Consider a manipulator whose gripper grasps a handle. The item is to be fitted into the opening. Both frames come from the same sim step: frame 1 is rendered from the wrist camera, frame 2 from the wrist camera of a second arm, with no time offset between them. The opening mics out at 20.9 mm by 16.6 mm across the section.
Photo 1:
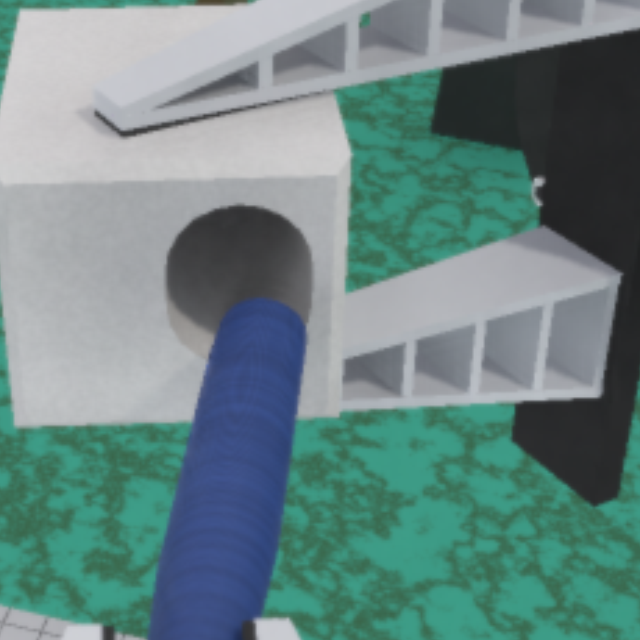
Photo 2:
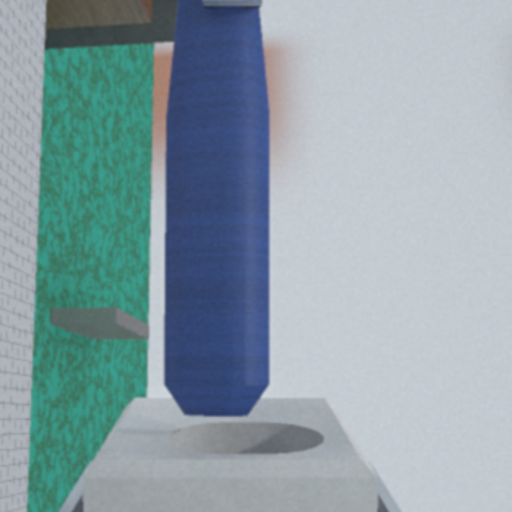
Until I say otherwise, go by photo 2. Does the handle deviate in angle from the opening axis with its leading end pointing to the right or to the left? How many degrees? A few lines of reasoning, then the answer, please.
Leading end at (216, 415)
30 mm back along its center line: (217, 188)
If it were straight, that would be at (215, 182)
The difference has a component of 1.0 px to the right
At about 7.75 px/mm, that's 1.0 / 7.75 = 0.1 mm
Its tail end leans asin(0.1 / 30) = 0° that way
Answer: 0 degrees
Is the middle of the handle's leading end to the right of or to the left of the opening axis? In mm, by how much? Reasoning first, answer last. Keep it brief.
Leading end at (216, 415), opening at (245, 436)
Gap along the axis ≈ 3.5 mm
Pushed straight in, it lands at (216, 441)
Its miss has a component of 29.7 px to the left
Scale that way ≈ 7.56 px/mm
Offset = 29.7 / 7.56 = 3.9 mm
Answer: 3.9 mm left
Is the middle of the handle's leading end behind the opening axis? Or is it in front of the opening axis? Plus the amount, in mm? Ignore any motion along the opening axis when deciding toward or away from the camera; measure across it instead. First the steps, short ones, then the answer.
Photo 2: leading end at (216, 415), opening at (245, 436)
Photo 1: leading end at (260, 333), opening at (239, 288)
Let g be the gap along the axis, d the offset away from photo 2's camera, and s the offset to the right in photo 2
s ≈ -3.9 mm
In photo 2 it looks 2.8 mm out along the axis: 0.97 g + 0.26 d + 0.01 s = 2.8
In photo 1 it looks 1.8 mm across the axis (right is positive): -1.0 d + 0.1 s = 1.8
Solving: g = 3.5 mm, d = -2.2 mm
Answer: 2.2 mm in front
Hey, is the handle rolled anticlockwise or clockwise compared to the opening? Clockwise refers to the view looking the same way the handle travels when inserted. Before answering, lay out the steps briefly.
Across its leading end, its midline runs from (185, 414) to (247, 416)
Matched to the opening, that would run from (183, 415) to (248, 415)
So it's rolled about 17° clockwise
Answer: clockwise
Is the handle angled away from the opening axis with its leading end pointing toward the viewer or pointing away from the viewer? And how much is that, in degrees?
10 degrees toward
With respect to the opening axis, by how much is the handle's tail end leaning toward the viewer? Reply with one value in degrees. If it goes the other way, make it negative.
-10
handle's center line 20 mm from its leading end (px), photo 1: (240, 436)
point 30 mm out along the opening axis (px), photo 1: (256, 445)
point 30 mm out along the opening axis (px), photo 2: (246, 210)
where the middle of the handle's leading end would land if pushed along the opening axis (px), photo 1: (258, 317)
